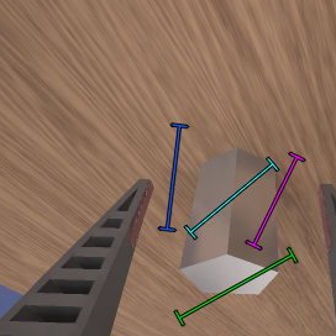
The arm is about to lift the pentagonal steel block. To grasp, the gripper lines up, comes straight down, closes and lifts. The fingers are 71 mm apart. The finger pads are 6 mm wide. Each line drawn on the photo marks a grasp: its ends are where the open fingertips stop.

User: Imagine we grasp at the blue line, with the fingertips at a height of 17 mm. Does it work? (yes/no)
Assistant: no
